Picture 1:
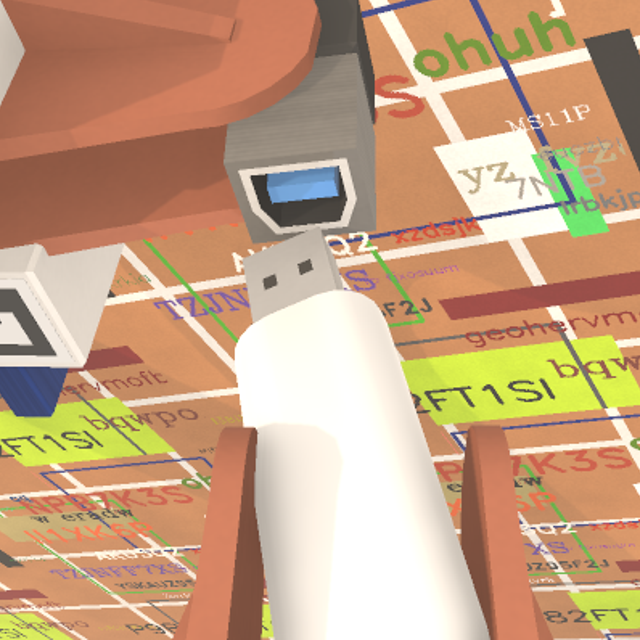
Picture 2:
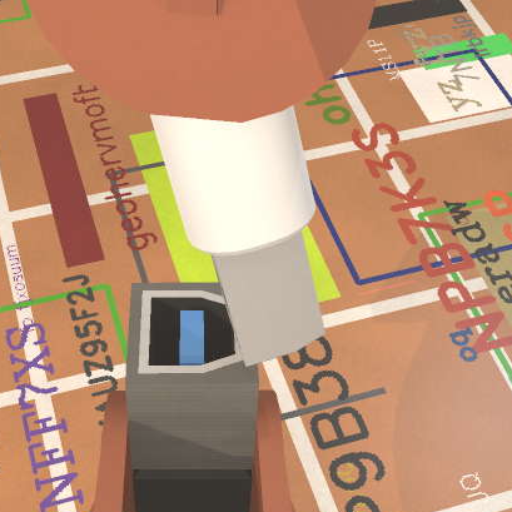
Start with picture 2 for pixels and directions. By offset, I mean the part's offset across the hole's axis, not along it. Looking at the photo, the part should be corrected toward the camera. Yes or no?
No
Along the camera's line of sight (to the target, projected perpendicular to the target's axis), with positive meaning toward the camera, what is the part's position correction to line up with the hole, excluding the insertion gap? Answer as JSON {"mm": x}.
{"mm": -1.7}
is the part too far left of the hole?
no
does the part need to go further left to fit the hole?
yes
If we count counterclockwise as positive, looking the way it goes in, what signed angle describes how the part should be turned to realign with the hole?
-10°
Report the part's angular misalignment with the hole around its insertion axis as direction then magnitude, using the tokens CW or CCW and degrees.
CCW 10
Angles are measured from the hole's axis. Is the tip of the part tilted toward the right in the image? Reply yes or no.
yes
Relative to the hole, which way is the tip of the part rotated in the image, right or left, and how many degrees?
Right, 15 degrees
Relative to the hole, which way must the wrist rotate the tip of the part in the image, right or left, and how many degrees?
Left, 15 degrees
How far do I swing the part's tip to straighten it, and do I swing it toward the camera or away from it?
12°, away from the camera
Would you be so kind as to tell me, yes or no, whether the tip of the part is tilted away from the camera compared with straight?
No
